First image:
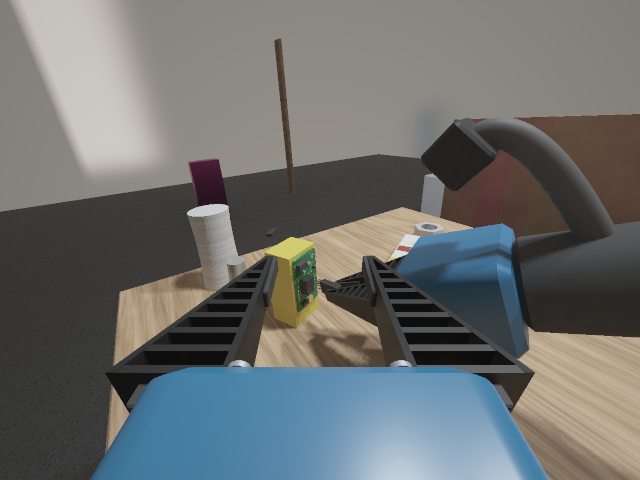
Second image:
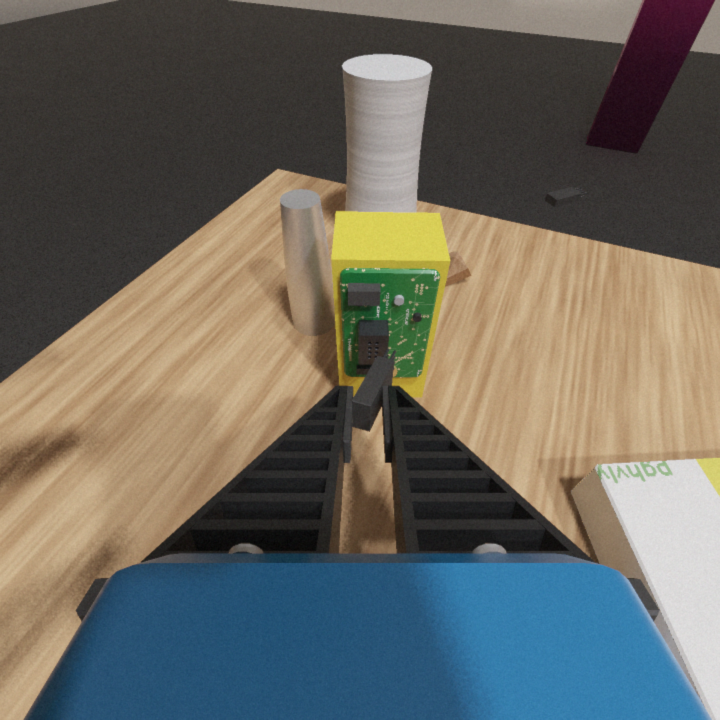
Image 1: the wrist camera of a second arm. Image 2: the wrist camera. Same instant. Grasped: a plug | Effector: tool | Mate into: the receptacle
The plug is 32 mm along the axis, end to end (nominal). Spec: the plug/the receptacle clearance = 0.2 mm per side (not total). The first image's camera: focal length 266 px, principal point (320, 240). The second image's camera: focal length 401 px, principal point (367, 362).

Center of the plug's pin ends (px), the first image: (318, 283)
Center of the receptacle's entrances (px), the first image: (310, 286)
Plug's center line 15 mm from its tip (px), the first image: (328, 287)
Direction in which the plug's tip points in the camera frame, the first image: [-0.57, -0.10, 0.82]
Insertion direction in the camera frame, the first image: [-0.83, -0.19, 0.52]
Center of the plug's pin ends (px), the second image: (390, 359)
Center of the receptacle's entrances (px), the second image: (373, 350)
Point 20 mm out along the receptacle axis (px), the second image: (373, 394)
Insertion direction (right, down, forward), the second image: [0.00, -0.76, 0.64]
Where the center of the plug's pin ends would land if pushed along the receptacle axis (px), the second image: (390, 349)
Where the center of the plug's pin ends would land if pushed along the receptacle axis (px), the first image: (314, 282)
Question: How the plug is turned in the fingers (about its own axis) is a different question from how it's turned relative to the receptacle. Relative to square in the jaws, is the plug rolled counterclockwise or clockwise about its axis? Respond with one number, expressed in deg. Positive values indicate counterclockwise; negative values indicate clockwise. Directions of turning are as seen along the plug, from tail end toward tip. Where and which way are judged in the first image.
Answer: -2.4
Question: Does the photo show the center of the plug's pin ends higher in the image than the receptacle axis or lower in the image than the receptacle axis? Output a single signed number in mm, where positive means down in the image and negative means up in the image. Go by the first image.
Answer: -4.5
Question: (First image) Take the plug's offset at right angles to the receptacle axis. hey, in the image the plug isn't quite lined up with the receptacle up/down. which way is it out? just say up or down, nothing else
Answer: up
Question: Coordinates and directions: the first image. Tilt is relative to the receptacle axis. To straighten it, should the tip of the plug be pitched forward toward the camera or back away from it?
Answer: The tip should be pitched forward toward the camera.
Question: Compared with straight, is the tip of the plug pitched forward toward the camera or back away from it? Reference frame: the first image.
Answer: The tip is pitched back away from the camera.
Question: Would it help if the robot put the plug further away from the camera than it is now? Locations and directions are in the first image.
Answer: No
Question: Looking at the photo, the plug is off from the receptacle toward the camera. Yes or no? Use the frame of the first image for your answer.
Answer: No
